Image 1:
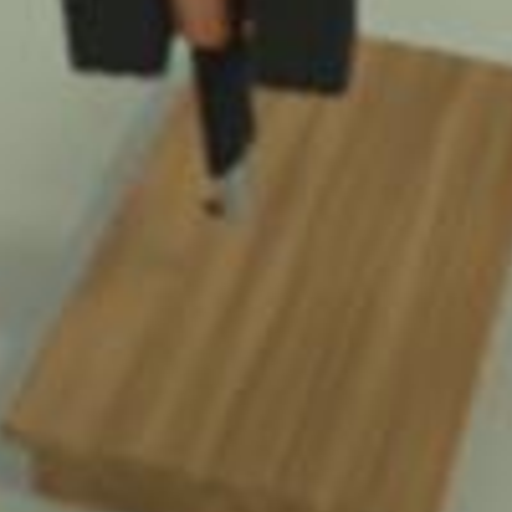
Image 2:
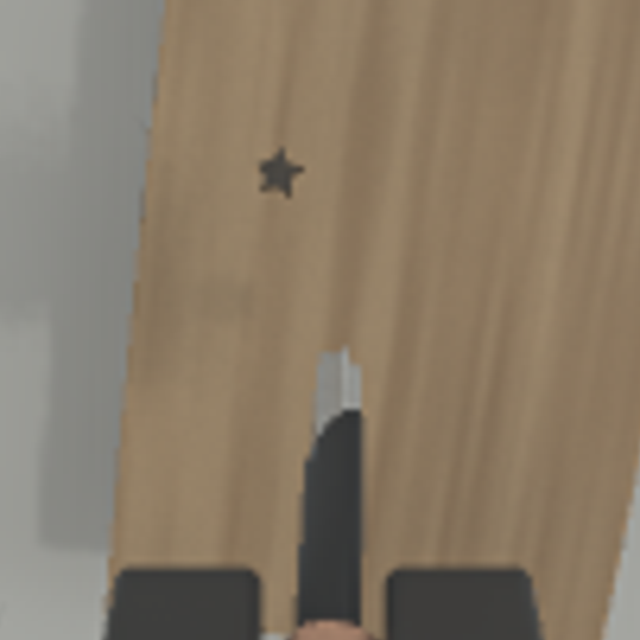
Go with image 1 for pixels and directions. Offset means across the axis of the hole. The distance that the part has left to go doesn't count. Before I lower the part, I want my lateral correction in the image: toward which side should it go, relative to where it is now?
The left.
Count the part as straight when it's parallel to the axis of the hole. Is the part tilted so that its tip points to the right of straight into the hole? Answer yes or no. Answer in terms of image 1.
yes
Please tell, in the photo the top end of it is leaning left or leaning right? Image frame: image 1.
left
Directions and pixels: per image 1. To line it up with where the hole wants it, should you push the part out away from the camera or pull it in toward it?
Push out
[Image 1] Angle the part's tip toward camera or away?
toward
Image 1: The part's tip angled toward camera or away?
away
